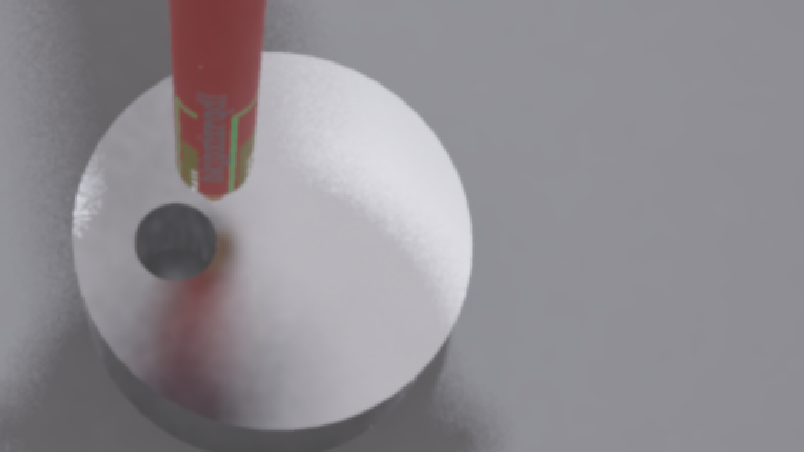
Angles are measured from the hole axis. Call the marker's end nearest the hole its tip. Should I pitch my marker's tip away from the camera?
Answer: Yes.
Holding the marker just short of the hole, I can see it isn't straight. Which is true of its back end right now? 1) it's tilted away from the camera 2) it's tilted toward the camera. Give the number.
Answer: 1
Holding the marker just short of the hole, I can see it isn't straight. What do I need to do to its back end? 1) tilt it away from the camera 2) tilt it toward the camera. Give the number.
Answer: 2
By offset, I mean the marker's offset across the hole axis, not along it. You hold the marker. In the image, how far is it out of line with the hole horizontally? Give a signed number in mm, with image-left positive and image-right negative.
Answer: -7 mm
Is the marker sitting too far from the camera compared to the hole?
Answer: Yes
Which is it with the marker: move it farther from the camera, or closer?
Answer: Move it closer to the camera, 7 mm.
